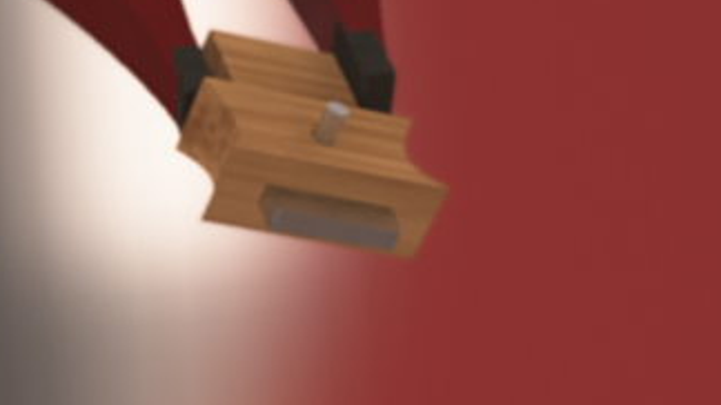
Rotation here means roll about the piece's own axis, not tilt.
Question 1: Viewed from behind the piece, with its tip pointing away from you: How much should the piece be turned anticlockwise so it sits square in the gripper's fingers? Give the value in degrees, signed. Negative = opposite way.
-19
